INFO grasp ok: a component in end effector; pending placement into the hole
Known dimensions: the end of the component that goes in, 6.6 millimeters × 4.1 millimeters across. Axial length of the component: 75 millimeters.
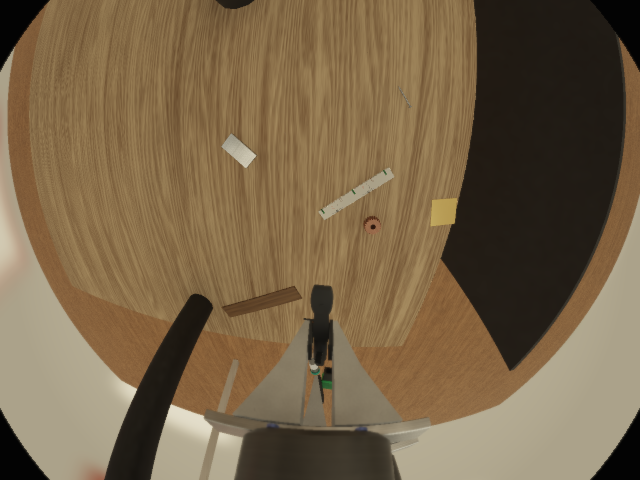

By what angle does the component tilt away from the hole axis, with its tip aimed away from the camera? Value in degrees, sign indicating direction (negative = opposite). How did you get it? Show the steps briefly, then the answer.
Tip at (319, 364)
50 mm back along its center line: (321, 319)
If it were straight, that would be at (321, 319)
The difference has a component of 0.0 px away from the camera
At about 1.17 px/mm, that's 0.0 / 1.17 = 0.0 mm
Its rear end leans asin(0.0 / 50) = 0° that way
Answer: 0
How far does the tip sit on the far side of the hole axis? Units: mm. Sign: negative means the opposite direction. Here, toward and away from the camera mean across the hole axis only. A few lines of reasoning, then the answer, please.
Tip at (319, 364), hole at (330, 370)
Gap along the axis ≈ 8.4 mm
Pushed straight in, it lands at (319, 369)
Its miss has a component of 0.6 px away from the camera
Scale that way ≈ 1.04 px/mm
Offset = 0.6 / 1.04 = 0.6 mm
Answer: 0.6
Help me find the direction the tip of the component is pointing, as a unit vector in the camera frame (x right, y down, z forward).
[-0.02, 0.90, 0.43]
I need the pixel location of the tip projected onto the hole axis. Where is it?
(331, 365)
